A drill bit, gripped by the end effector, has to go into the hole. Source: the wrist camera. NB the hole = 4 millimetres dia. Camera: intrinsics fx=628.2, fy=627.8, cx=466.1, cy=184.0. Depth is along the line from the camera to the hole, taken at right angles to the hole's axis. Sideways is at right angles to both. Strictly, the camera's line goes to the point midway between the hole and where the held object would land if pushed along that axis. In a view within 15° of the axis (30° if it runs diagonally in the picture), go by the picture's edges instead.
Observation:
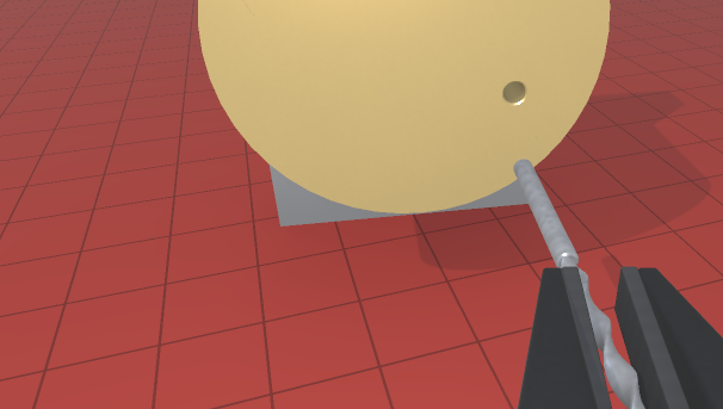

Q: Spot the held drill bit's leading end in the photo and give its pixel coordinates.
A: (522, 166)
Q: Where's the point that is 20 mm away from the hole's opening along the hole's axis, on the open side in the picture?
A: (546, 143)
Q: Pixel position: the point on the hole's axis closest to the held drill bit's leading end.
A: (524, 108)
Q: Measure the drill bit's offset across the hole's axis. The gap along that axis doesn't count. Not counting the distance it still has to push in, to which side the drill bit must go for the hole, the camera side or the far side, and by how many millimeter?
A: To the camera side, 10 mm.
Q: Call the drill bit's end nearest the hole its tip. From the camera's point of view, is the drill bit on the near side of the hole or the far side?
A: The far side.
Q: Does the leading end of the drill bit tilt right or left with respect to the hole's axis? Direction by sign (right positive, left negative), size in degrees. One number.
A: 1
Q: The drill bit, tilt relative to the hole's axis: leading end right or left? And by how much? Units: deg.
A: 1° right
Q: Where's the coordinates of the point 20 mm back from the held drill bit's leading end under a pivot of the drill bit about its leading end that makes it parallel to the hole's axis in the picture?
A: (554, 230)
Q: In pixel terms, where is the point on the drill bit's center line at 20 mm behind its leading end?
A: (554, 234)
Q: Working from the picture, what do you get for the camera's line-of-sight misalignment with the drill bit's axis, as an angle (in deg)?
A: 34
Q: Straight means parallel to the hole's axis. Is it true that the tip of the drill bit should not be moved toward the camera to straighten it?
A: Yes
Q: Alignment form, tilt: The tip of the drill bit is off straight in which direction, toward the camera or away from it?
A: The tip is off straight by 2° toward the camera.
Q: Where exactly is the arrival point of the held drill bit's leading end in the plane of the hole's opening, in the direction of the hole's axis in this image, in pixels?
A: (513, 149)
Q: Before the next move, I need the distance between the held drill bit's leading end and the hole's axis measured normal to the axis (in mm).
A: 11
